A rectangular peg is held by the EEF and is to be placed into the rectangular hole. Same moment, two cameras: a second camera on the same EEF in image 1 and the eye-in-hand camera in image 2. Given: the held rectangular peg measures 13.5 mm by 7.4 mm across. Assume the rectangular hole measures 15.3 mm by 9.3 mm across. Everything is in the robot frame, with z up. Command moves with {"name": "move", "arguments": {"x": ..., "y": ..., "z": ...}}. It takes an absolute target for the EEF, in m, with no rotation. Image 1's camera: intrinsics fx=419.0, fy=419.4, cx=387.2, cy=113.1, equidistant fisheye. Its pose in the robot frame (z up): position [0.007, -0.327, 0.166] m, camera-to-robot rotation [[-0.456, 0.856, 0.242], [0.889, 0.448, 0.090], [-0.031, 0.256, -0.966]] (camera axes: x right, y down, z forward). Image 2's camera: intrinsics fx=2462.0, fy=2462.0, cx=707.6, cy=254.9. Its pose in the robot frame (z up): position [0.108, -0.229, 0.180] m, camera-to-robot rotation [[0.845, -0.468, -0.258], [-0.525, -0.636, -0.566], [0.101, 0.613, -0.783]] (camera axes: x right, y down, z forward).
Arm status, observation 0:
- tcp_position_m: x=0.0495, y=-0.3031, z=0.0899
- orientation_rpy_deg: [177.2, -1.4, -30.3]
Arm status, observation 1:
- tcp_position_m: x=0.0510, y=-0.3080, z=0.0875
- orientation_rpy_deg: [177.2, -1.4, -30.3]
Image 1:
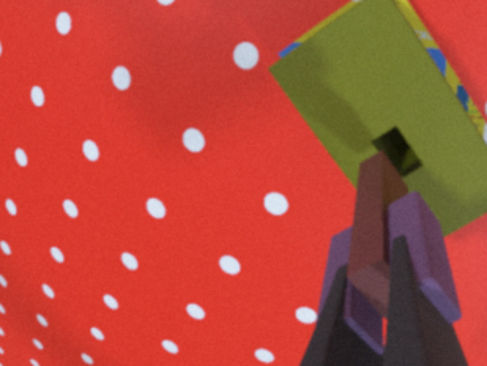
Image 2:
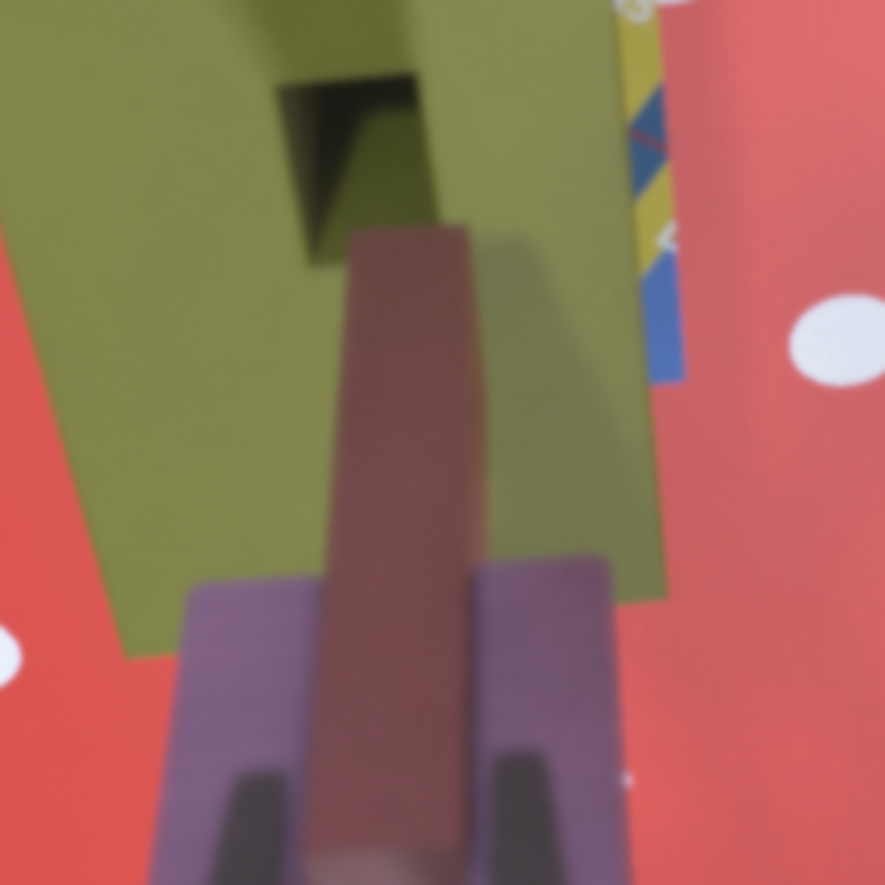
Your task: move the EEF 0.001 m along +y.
{"name": "move", "arguments": {"x": 0.0510, "y": -0.3070, "z": 0.0875}}

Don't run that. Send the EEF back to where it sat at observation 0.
{"name": "move", "arguments": {"x": 0.0495, "y": -0.3031, "z": 0.0899}}

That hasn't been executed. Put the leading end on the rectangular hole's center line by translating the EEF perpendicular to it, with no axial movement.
{"name": "move", "arguments": {"x": 0.0483, "y": -0.3053, "z": 0.0875}}
